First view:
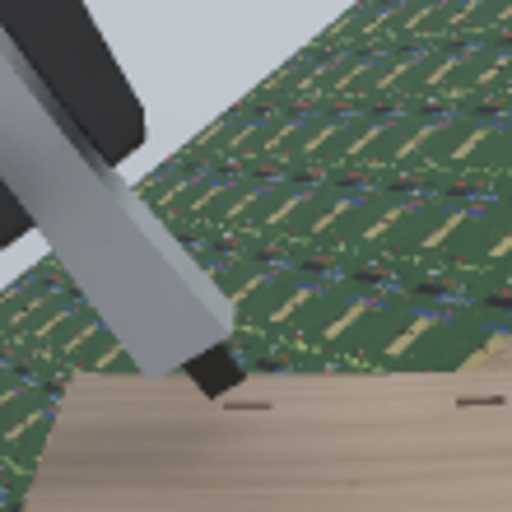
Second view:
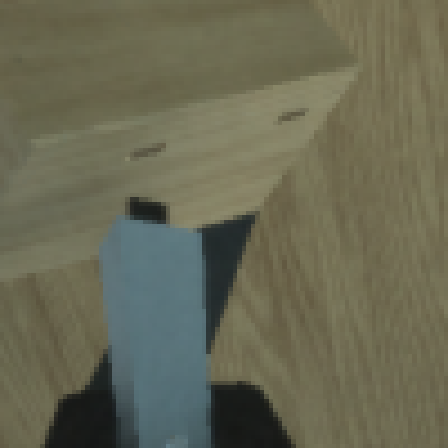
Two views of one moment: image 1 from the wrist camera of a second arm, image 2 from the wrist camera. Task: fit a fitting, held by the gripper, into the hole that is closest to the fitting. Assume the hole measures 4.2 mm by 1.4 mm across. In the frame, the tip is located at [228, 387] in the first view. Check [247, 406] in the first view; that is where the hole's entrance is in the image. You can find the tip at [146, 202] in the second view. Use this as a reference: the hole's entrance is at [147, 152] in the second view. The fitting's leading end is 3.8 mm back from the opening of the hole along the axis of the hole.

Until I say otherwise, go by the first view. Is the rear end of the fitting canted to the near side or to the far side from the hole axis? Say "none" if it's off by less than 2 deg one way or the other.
far side

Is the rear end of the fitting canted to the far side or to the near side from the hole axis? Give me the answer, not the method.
far side

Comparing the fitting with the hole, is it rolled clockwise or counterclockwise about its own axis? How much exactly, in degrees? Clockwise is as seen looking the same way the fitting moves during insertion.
Can't tell exactly from this view: probably between 27 deg clockwise and 14 deg counterclockwise. I'd look again from closer, or from another side.

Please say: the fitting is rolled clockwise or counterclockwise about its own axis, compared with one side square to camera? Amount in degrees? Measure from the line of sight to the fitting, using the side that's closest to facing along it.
Can't tell exactly from this view: probably between 40 deg clockwise and 9 deg counterclockwise. A closer look or another angle would help.

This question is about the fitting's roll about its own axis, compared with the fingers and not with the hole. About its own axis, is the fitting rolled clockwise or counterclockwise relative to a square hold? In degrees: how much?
Unclear from this view: somewhere between 47 deg clockwise and 6 deg clockwise. I'd look again from closer, or from another side.

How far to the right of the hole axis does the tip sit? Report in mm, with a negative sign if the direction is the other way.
-1.5

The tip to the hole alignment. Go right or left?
right

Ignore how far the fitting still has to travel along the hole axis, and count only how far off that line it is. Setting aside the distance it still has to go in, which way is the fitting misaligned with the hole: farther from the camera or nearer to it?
Nearer

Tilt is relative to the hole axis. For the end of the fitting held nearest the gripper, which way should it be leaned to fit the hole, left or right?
right

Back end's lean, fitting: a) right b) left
b
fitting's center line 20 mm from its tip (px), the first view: [83, 207]
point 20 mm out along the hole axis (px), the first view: [231, 201]
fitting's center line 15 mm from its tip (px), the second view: [156, 323]
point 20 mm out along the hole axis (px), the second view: [265, 312]
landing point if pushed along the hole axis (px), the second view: [126, 173]
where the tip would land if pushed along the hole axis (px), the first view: [231, 424]
